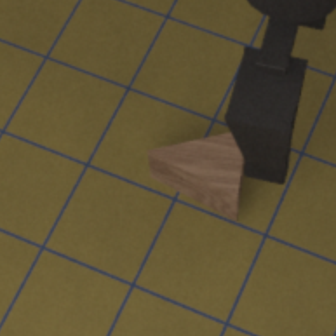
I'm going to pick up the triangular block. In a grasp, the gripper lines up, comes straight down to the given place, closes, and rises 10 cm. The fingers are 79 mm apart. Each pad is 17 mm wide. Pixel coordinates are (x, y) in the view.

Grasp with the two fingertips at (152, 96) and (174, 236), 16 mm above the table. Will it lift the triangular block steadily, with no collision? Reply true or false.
true
